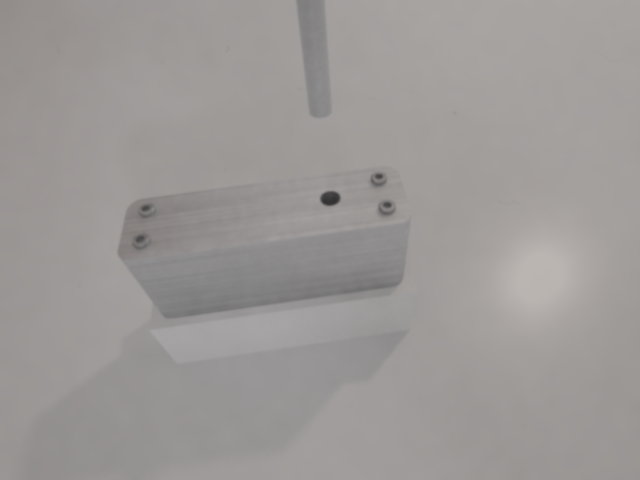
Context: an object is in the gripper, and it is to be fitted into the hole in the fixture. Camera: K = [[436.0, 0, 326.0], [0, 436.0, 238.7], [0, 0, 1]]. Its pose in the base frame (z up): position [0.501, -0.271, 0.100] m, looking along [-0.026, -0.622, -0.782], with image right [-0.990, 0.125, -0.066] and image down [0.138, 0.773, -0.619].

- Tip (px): (320, 111)
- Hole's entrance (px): (330, 198)
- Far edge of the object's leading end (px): (319, 104)
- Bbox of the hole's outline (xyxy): [319, 190, 340, 206]
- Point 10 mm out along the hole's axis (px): (327, 167)
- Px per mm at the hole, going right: 4.1
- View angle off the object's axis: 55°
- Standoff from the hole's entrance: 22.6 mm
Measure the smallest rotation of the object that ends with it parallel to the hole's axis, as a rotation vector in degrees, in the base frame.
[0, 0, 0]
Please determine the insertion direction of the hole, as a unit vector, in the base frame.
[0.00, 0.00, -1.00]
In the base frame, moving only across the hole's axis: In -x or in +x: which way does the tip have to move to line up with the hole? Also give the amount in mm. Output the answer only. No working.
-x, 0.3 mm
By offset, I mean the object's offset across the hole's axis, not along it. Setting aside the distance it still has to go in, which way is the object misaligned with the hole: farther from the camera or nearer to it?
Farther
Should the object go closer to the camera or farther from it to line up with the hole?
Closer
